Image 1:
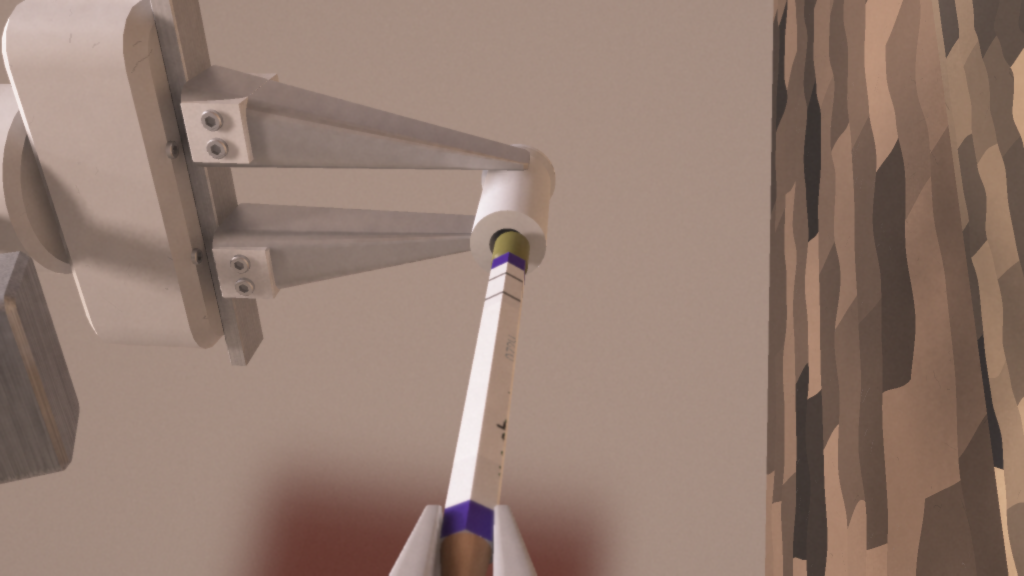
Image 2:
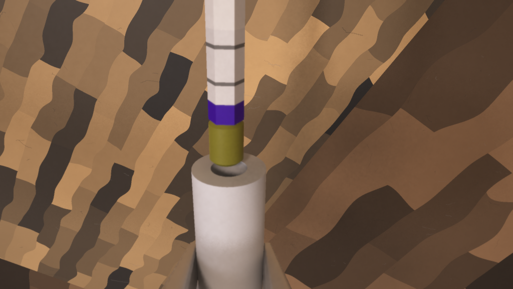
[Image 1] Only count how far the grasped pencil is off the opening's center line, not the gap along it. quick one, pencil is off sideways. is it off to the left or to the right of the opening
to the right
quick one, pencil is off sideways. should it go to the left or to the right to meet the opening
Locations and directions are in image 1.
to the left
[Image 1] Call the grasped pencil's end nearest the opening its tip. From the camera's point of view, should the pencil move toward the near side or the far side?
Toward the far side.
